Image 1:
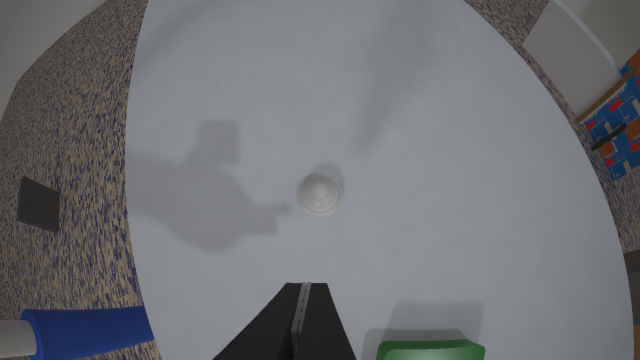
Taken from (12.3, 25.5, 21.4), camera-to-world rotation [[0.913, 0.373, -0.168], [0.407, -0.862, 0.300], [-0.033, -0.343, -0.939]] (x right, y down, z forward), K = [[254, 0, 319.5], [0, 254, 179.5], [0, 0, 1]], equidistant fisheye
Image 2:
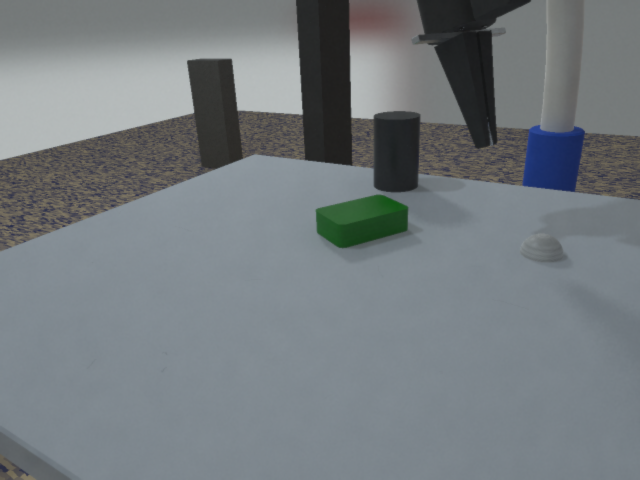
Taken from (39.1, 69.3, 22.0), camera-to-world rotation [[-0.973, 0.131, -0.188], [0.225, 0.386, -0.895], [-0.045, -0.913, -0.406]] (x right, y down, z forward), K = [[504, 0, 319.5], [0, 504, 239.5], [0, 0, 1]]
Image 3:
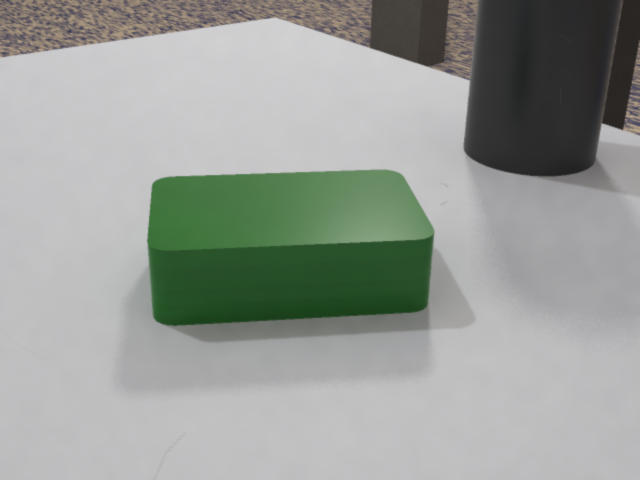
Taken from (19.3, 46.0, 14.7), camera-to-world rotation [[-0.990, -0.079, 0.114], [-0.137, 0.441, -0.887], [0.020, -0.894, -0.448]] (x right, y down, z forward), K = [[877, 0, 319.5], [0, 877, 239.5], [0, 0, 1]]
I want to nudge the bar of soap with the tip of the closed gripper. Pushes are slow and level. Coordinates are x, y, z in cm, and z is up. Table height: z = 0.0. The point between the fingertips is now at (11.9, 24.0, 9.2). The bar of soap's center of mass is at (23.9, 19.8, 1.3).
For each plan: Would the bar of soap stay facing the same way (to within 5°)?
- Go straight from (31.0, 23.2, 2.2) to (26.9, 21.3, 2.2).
Yes.
